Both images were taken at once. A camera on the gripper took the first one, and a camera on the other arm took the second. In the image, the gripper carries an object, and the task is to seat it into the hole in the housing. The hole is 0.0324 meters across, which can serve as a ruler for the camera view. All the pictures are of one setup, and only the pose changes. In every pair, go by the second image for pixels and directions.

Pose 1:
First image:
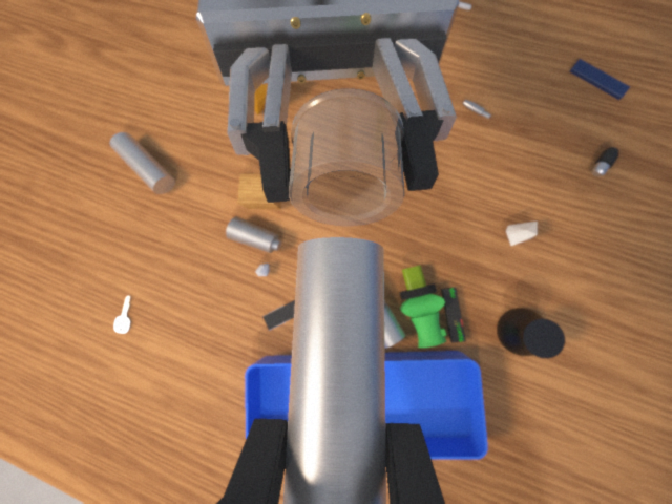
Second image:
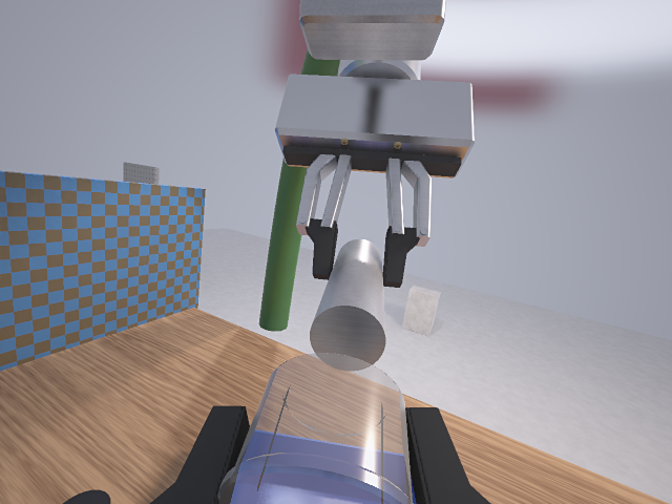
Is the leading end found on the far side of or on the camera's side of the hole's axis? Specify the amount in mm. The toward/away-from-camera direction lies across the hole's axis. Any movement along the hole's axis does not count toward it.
4.8 mm to the camera's side

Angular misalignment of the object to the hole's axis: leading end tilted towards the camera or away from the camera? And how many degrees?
10° towards
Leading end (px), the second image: [347, 339]
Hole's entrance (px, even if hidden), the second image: [334, 402]
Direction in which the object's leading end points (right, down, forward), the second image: [-0.13, 0.32, -0.94]

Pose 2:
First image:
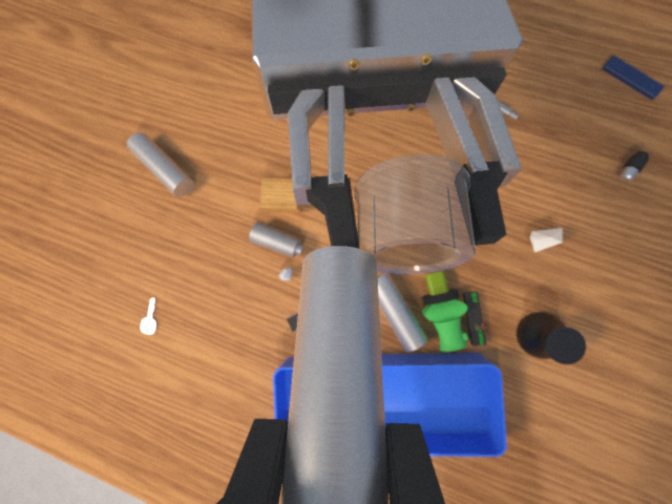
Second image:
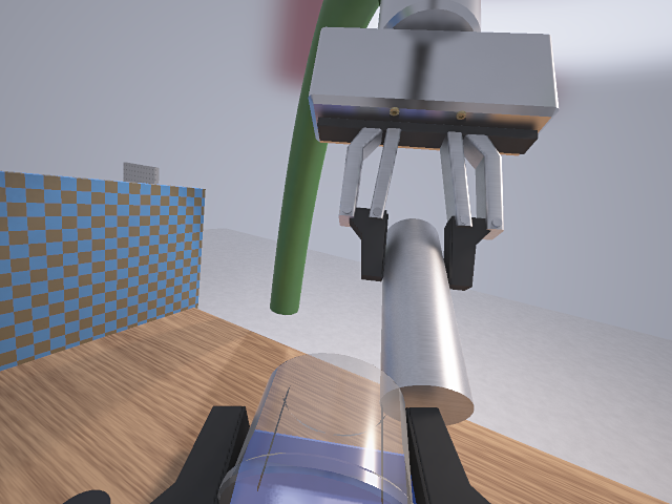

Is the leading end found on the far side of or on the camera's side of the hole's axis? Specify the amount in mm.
3.6 mm to the far side

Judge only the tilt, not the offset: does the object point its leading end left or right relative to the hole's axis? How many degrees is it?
1° left

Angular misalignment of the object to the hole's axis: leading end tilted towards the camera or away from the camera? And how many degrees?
11° away
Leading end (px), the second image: [425, 407]
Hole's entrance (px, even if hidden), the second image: [334, 402]
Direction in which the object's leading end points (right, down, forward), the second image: [-0.13, 0.64, -0.76]

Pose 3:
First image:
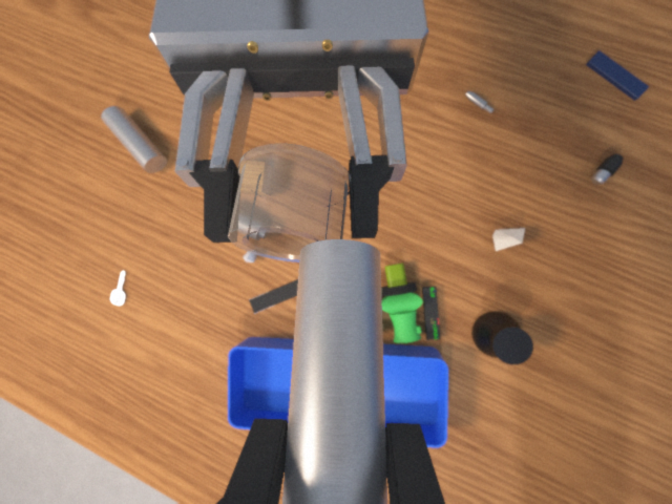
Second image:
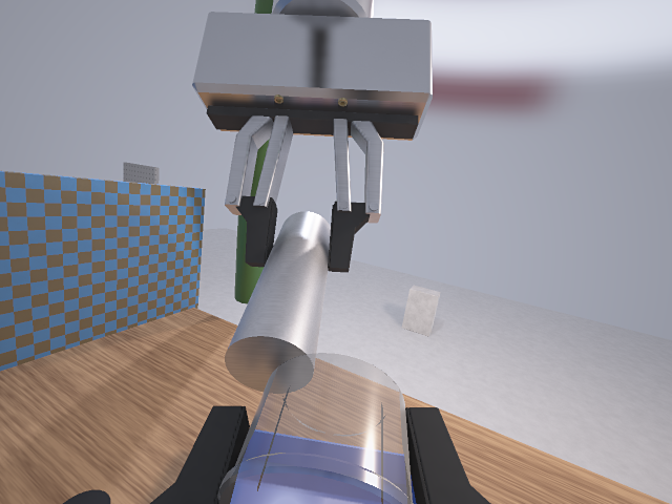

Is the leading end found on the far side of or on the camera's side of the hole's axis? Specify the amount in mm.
3.9 mm to the camera's side

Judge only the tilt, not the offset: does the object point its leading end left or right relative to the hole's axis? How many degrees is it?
5° right

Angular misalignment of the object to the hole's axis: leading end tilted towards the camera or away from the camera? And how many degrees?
3° away
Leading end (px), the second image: [269, 367]
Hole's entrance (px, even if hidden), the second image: [334, 402]
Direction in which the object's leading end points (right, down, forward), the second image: [-0.06, 0.54, -0.84]

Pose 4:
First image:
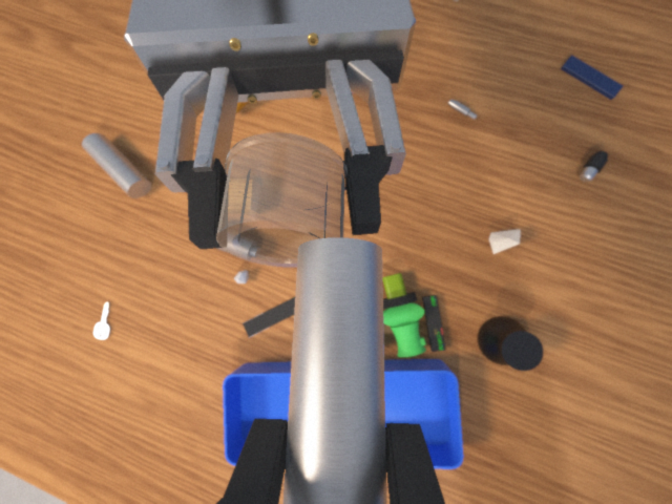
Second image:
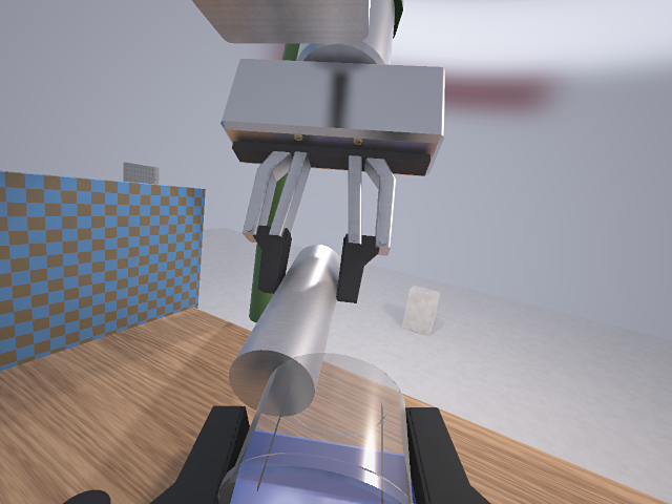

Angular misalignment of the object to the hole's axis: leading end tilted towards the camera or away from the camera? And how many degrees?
5° towards
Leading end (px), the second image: [271, 385]
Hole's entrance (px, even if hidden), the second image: [334, 402]
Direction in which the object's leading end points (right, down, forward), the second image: [-0.13, 0.39, -0.91]

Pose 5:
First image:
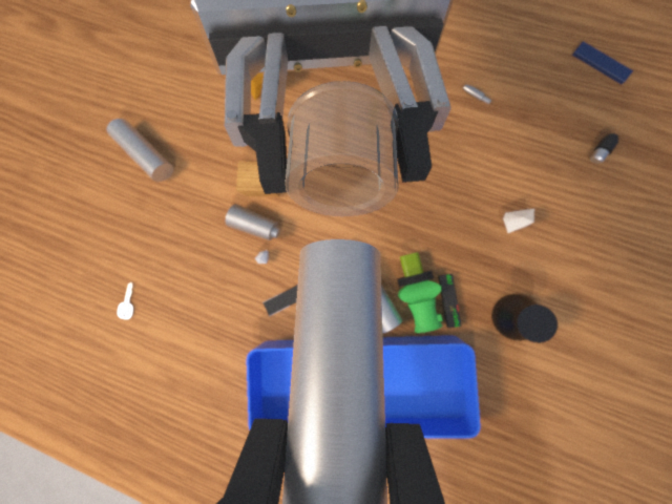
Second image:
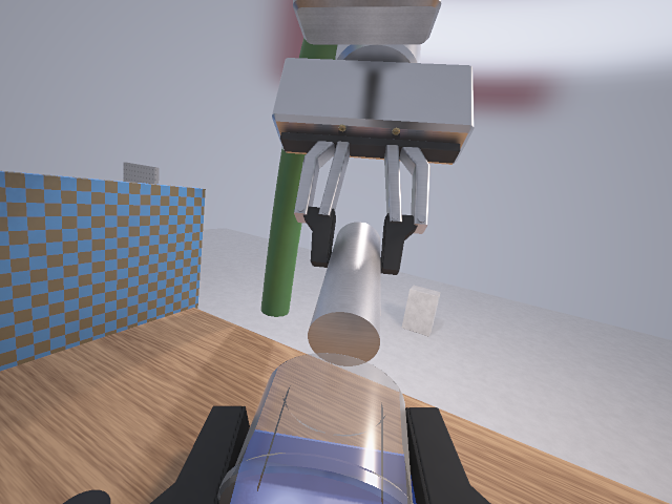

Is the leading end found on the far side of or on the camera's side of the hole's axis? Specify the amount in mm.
0.0 mm

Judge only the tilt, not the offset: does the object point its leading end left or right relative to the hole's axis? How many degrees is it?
0°

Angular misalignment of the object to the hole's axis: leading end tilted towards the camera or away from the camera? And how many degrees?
0°
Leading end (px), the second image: [343, 340]
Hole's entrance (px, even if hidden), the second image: [334, 402]
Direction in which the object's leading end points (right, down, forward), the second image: [-0.13, 0.47, -0.87]
